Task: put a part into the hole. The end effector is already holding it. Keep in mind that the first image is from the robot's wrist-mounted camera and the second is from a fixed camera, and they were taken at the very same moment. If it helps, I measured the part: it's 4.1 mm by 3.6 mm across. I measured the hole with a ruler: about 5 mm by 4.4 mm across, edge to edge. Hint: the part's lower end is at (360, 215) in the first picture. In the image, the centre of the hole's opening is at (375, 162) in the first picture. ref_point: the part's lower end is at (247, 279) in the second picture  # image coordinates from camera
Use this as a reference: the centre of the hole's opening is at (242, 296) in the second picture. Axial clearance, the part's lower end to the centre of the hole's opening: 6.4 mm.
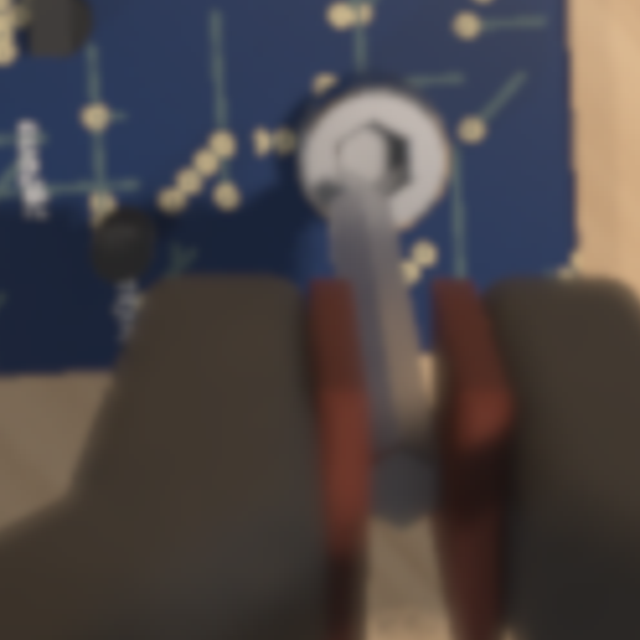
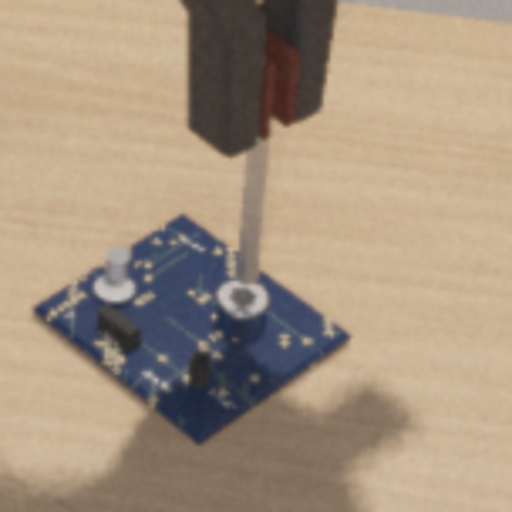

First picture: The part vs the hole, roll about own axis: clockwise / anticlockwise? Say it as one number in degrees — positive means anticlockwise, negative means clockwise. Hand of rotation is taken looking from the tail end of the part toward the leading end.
-3
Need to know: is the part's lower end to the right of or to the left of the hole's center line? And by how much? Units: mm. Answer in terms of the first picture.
left, 1 mm
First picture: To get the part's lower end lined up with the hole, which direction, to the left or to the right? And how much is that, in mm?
right, 1 mm
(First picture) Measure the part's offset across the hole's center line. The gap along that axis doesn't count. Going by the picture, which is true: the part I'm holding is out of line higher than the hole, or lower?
lower
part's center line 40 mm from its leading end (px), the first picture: (393, 444)
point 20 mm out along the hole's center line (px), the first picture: (392, 247)
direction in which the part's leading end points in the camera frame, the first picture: [0.01, -0.14, 0.99]
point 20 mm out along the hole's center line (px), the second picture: (249, 214)
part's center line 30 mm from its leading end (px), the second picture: (257, 153)
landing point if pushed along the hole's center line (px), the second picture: (245, 305)
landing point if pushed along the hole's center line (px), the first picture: (356, 189)
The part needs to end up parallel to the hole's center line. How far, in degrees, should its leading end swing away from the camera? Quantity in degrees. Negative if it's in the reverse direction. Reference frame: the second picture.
0
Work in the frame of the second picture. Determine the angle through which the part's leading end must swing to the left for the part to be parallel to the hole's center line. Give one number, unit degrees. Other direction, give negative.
0
